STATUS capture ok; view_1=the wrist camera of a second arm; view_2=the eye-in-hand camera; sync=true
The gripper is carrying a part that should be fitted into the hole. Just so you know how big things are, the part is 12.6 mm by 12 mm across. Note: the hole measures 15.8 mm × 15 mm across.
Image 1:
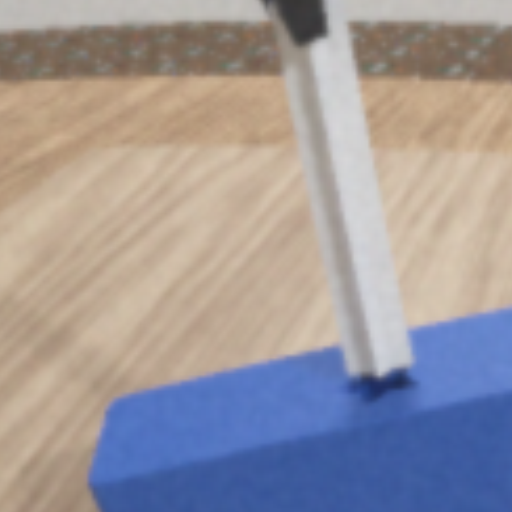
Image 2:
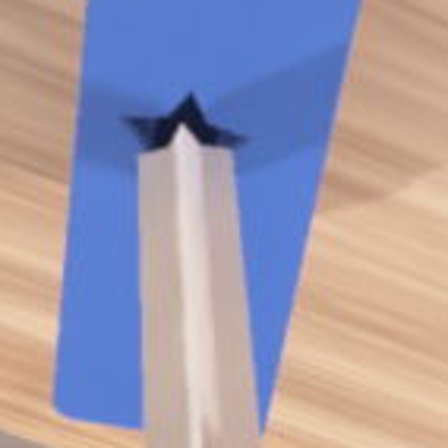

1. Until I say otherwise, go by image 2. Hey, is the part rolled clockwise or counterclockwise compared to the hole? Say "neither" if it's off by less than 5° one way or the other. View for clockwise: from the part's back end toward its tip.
counterclockwise
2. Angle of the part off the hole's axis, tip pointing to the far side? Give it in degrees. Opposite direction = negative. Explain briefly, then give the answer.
If it were straight, the part would be seen about 36° from end-on
It's seen about 37° from end-on
Its back end leans 37 - 36 = 1° to the far side, so its tip points to the near side
Answer: -1
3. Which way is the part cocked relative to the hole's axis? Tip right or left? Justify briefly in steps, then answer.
Tip at [185, 163]
50 mm back along its center line: [202, 436]
If it were straight, that would be at [137, 428]
The difference has a component of 65.4 px right
At about 9.09 px/mm, that's 65.4 / 9.09 = 7.2 mm
Its back end leans asin(7.2 / 50) = 8° that way, so its tip points left
Answer: left
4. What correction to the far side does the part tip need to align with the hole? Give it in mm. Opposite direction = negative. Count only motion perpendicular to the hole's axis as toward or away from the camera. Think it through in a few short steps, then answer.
Image 2: tip at [185, 163], hole at [183, 145]
Image 1: tip at [382, 366], hole at [378, 380]
Let g be the gap along the axis, d the offset away from image 2's camera, and s the offset to the right in image 2
s ≈ 0.8 mm
In image 2 it looks 2.3 mm out along the axis: 0.58 g + 0.82 d = 2.3
In image 1 it looks 2.4 mm out along the axis: 0.88 g - 0.04 d + 0.46 s = 2.4
Solving: g = 2.4 mm, d = 1.1 mm
Answer: -1.1
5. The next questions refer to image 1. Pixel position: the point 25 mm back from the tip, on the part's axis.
[354, 239]
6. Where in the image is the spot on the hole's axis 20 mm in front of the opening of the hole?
[356, 284]
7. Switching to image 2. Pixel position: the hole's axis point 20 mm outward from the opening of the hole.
[166, 236]
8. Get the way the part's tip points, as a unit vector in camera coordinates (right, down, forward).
[-0.11, -0.68, 0.73]
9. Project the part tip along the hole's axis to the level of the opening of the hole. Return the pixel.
[187, 153]
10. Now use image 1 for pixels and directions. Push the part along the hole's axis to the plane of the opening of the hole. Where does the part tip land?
[384, 376]
